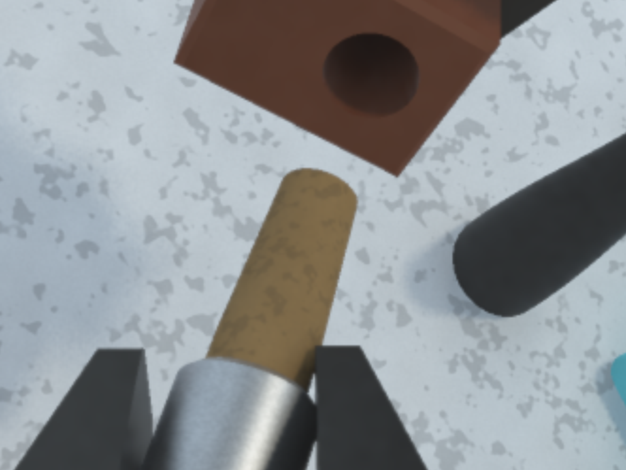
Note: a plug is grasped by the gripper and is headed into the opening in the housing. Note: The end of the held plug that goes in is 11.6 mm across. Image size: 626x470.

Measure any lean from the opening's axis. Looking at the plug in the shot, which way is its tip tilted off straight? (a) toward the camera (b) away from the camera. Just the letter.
a
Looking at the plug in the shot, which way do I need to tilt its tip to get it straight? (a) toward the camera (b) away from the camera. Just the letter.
b
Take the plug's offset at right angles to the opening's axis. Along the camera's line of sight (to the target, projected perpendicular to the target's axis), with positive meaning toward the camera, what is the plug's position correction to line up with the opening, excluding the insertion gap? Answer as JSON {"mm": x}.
{"mm": 2.7}
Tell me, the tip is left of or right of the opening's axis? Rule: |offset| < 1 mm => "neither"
left
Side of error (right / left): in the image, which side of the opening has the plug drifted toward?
Left
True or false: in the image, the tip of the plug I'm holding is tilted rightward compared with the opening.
True
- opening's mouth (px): x=370, y=76
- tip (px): x=319, y=194
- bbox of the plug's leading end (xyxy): [281, 168, 357, 219]
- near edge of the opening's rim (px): x=377, y=33
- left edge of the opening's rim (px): x=322, y=69
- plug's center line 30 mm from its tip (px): x=242, y=418
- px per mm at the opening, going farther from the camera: 6.9
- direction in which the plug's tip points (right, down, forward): [0.28, -0.86, 0.42]
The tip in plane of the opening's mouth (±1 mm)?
no
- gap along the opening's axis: 21.0 mm
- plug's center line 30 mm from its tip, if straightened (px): x=288, y=386
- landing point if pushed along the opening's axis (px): x=336, y=90
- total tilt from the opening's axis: 17.1 degrees
